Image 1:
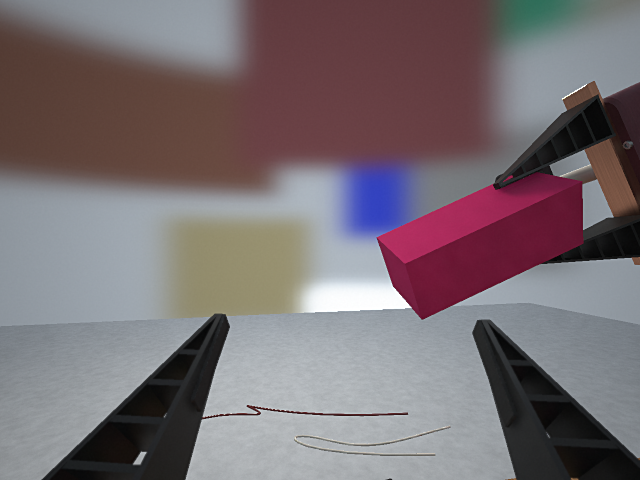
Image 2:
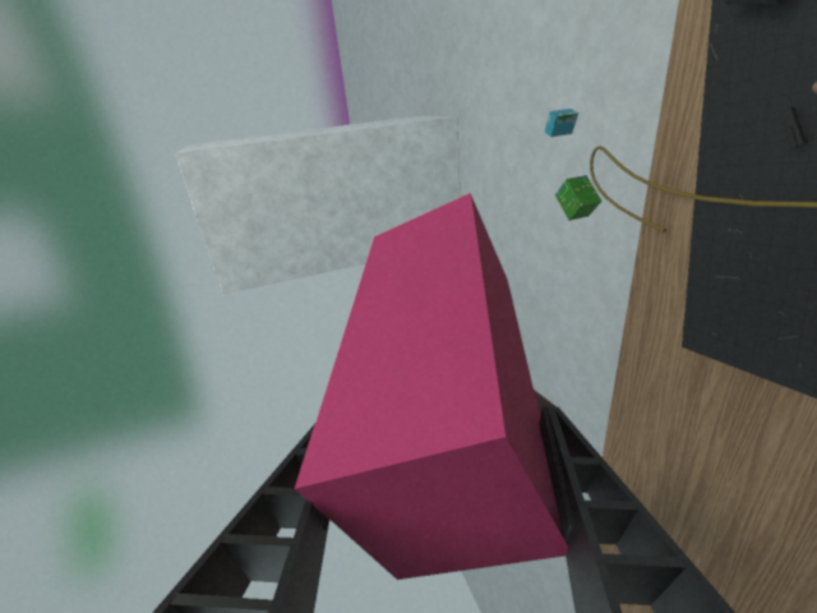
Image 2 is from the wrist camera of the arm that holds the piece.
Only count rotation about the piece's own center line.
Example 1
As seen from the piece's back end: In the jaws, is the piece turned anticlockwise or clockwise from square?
Anticlockwise
